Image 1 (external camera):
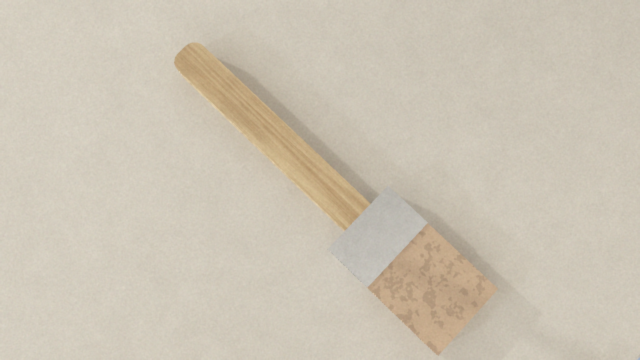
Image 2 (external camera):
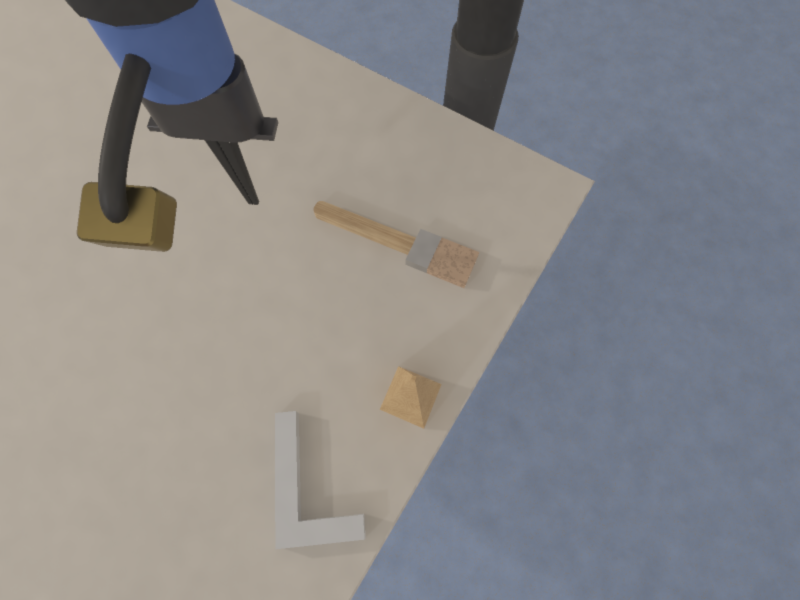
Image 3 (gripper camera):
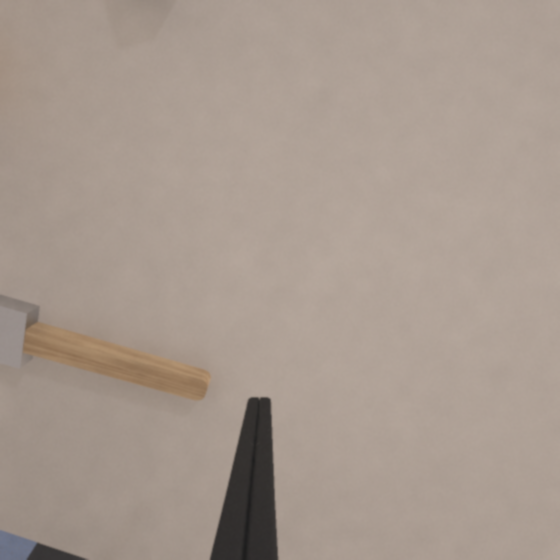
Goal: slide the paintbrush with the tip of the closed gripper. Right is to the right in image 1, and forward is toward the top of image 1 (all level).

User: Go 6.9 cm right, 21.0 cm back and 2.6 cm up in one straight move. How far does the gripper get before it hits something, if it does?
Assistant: All the way
